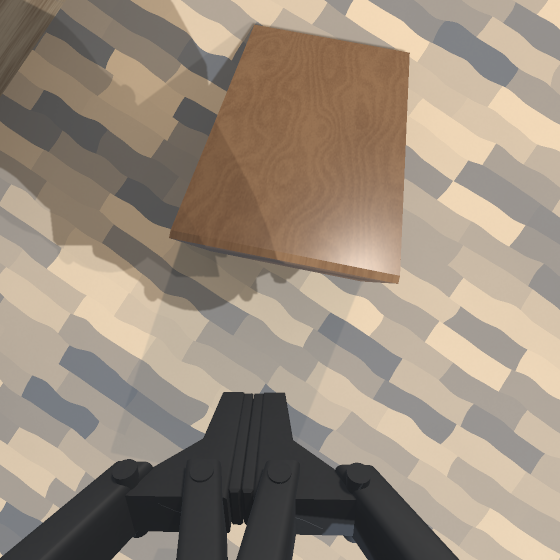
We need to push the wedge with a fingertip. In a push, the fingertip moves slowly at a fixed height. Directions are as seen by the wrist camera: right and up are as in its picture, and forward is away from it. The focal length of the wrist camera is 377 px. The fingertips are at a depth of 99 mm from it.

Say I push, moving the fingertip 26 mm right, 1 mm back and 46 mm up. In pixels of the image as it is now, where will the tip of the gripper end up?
(352, 232)

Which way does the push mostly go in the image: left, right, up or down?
up

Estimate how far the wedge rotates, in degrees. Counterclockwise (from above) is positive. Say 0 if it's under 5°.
17

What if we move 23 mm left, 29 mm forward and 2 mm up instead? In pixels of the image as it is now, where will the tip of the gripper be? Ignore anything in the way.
(192, 373)

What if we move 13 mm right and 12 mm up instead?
(303, 363)

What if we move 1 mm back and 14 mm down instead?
(254, 462)

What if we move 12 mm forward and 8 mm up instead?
(257, 366)
